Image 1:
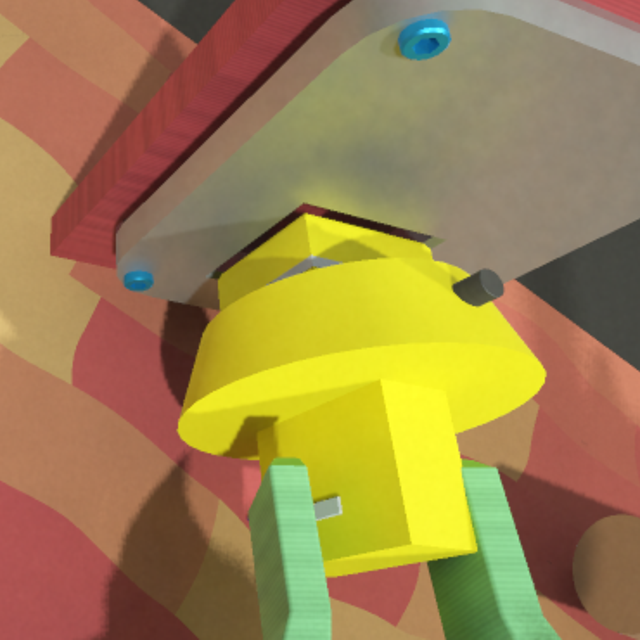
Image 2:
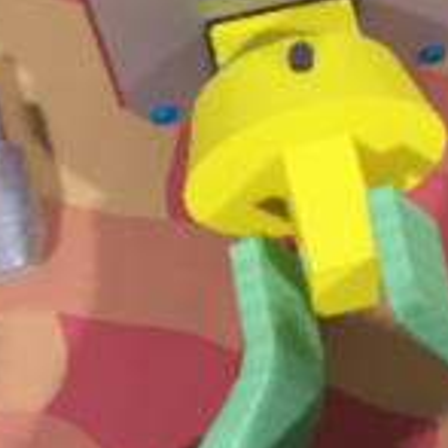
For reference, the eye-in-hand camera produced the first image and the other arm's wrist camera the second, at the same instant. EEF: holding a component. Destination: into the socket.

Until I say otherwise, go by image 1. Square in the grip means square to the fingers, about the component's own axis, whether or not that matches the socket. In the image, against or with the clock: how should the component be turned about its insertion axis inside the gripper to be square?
against the clock
